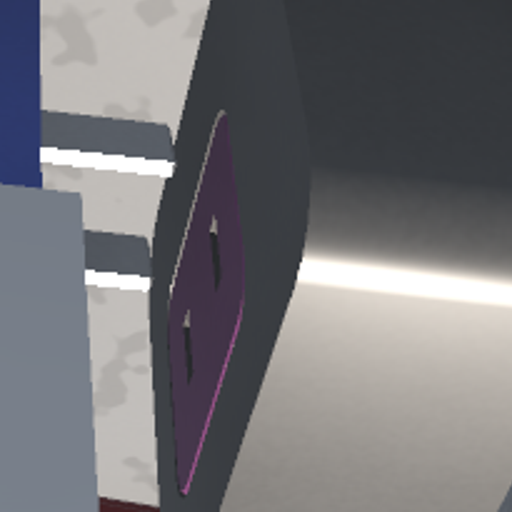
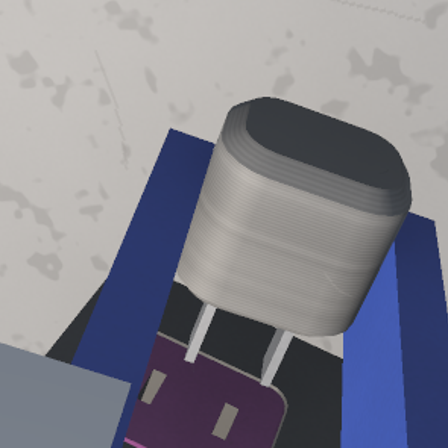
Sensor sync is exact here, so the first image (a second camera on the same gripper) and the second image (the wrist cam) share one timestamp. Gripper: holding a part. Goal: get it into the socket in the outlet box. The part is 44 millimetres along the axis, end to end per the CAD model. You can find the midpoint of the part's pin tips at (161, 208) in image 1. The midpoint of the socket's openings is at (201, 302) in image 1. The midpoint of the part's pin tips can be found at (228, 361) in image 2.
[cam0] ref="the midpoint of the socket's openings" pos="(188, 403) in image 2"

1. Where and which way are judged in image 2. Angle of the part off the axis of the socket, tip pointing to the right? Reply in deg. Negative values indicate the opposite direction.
0
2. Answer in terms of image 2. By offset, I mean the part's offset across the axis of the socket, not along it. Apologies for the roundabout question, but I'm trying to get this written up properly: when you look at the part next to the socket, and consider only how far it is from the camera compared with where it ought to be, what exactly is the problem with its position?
It's too far from the camera
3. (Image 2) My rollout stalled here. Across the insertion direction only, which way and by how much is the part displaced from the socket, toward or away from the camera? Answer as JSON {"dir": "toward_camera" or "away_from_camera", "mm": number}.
{"dir": "away_from_camera", "mm": 8.0}
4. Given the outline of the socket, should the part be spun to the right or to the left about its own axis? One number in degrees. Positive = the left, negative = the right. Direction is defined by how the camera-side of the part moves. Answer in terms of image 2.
+11
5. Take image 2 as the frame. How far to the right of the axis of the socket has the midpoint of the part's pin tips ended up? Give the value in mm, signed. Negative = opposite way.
+3.2
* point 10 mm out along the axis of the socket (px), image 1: (90, 289)
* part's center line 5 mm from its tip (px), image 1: (107, 201)
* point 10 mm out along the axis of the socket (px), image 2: (208, 356)
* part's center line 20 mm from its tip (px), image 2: (270, 267)
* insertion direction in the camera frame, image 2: [-0.36, 0.85, 0.39]
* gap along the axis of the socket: 3.7 mm
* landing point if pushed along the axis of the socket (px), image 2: (221, 378)
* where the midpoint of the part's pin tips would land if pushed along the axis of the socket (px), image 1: (201, 212)
